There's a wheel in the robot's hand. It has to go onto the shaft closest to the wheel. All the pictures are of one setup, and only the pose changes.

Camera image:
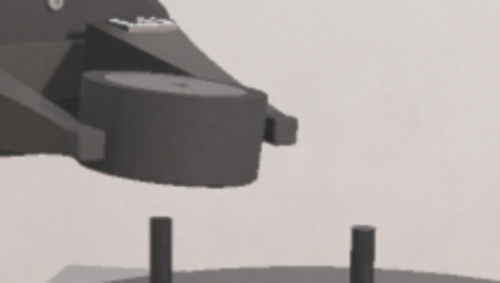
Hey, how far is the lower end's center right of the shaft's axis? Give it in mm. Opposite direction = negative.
1

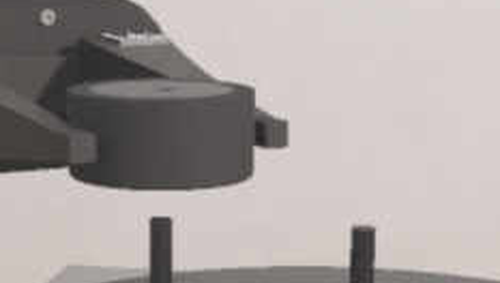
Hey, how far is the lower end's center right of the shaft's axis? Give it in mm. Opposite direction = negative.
0

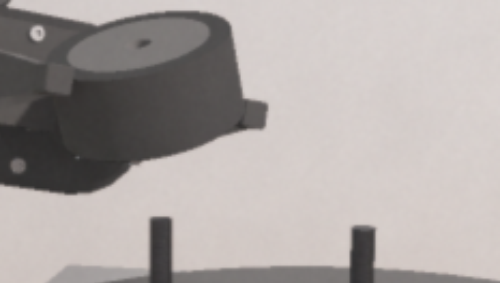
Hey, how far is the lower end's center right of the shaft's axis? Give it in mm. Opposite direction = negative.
-2

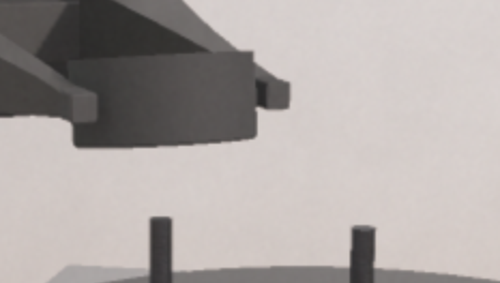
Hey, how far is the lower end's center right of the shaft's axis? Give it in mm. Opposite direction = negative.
1

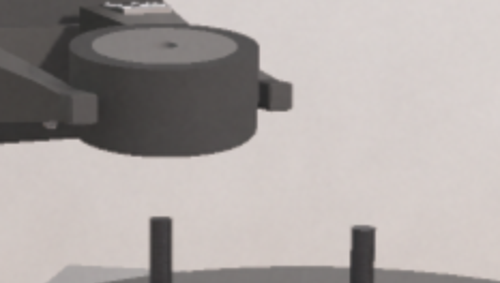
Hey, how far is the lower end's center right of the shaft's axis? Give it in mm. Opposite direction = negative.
1

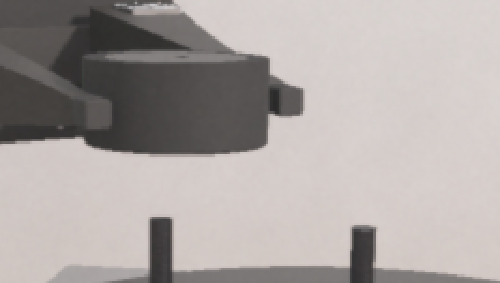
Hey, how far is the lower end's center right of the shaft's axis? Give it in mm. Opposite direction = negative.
4

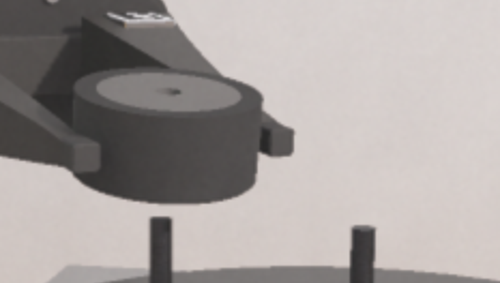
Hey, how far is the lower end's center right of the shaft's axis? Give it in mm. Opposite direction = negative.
1

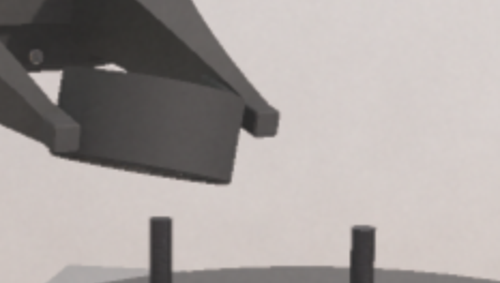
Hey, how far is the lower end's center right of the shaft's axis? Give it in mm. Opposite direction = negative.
-6
